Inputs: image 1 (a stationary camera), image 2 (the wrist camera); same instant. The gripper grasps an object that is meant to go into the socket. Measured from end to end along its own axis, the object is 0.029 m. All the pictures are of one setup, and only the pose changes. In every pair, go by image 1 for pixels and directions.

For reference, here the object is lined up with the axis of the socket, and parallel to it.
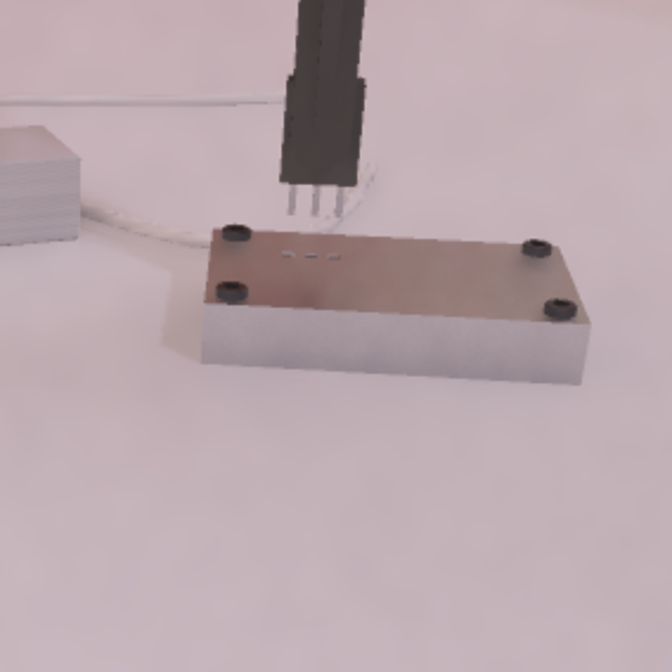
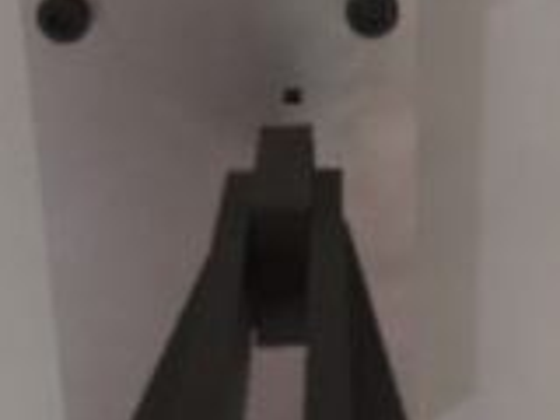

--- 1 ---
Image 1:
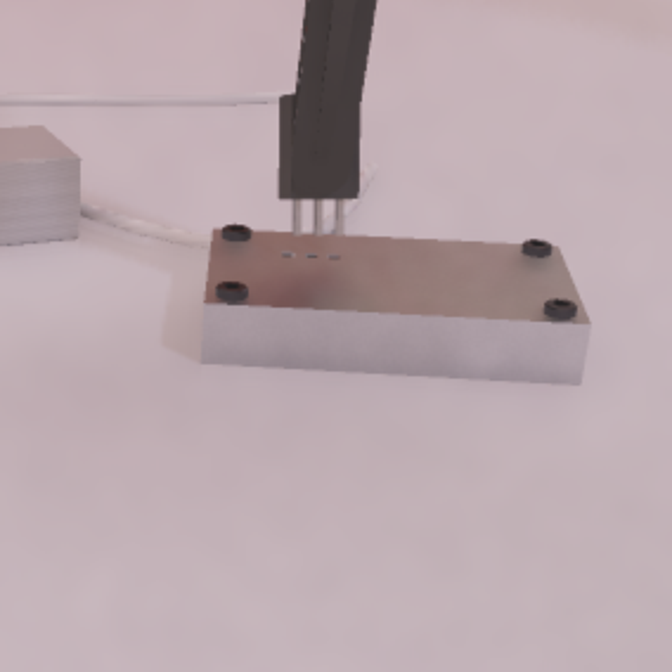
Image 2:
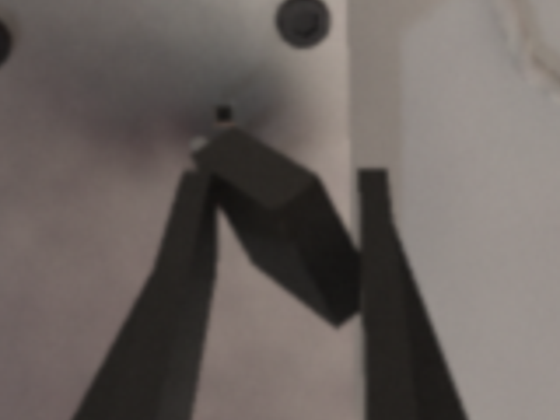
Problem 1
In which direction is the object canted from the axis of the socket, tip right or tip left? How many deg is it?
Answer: Right, 4°
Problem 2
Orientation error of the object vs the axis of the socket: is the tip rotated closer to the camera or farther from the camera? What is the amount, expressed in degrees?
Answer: Closer, 17°
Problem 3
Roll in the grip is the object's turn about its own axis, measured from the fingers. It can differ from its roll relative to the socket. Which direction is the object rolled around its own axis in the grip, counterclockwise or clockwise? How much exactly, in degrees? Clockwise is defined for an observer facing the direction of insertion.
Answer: Counterclockwise, 26°
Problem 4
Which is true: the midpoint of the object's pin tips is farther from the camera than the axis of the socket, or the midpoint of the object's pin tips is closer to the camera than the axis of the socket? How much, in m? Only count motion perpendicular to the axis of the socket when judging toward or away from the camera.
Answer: Closer, 0.0018 m
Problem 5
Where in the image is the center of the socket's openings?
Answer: [311, 255]
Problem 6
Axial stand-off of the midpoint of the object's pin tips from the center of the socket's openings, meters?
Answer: 0.0053 m

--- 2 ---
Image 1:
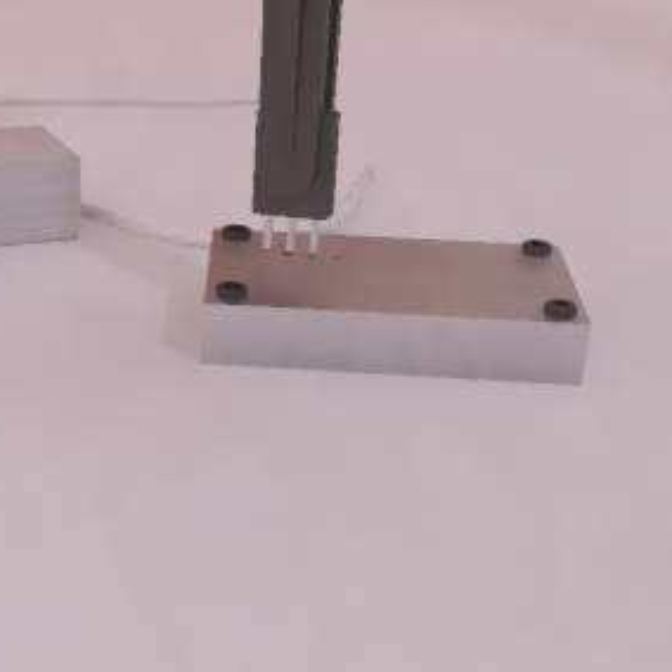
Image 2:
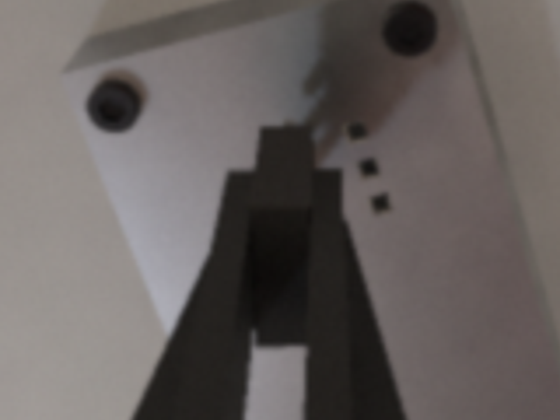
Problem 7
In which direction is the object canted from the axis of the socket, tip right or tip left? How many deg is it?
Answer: Right, 1°
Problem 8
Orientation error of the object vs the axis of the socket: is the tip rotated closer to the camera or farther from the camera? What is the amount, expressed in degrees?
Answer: Closer, 6°
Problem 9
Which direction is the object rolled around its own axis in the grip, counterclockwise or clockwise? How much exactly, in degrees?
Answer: 0°
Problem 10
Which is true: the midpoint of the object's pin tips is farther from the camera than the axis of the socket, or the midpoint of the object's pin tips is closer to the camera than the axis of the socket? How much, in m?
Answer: Closer, 0.0082 m
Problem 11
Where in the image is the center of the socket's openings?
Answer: [311, 255]
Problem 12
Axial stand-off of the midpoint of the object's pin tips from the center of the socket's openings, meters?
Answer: 0.0037 m
